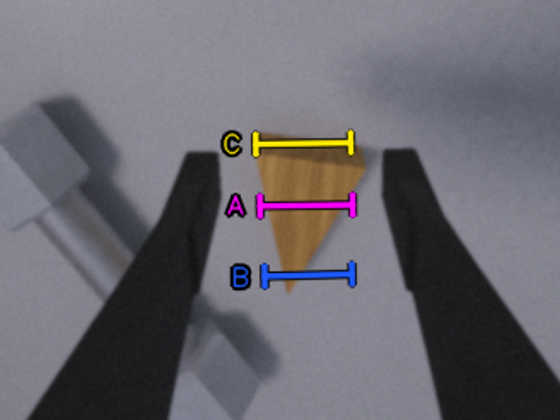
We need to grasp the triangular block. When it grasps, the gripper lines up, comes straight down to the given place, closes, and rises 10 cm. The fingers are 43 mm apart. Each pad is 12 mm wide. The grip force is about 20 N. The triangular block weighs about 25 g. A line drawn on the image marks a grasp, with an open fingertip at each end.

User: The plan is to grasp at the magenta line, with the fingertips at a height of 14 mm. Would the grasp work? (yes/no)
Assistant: yes
